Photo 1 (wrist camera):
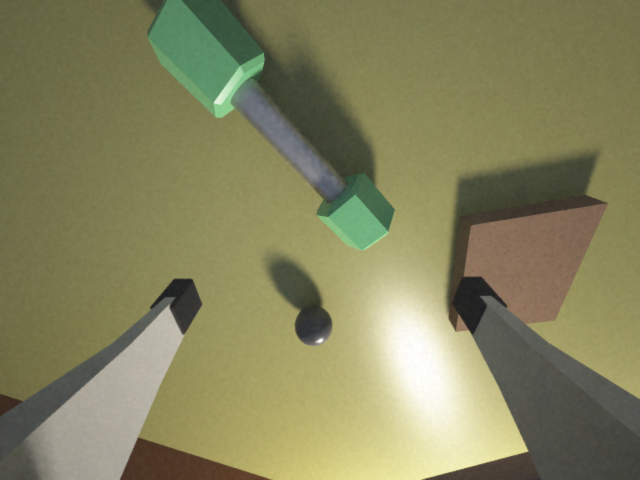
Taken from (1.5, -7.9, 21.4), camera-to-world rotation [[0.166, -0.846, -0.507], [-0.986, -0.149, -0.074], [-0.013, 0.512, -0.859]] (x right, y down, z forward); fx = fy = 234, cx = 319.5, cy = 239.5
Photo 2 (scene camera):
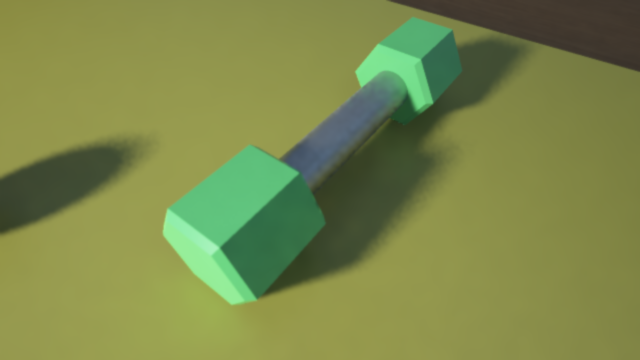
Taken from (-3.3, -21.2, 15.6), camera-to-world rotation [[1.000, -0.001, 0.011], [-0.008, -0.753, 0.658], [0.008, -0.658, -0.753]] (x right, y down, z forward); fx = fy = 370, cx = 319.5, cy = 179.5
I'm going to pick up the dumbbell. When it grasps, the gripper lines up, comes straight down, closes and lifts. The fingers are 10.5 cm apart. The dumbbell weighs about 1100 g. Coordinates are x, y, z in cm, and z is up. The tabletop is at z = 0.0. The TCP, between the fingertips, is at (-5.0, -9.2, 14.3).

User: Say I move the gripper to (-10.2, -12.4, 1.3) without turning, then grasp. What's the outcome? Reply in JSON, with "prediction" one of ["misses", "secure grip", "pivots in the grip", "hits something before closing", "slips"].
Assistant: {"prediction": "slips"}

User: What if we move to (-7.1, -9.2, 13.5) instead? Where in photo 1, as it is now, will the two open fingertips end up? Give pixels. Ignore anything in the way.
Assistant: (210, 311) and (427, 310)

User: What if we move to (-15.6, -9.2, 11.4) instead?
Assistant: (229, 368) and (370, 368)

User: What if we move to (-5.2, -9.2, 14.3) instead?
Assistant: (198, 294) and (454, 292)

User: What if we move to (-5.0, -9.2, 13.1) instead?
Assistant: (209, 274) and (443, 272)
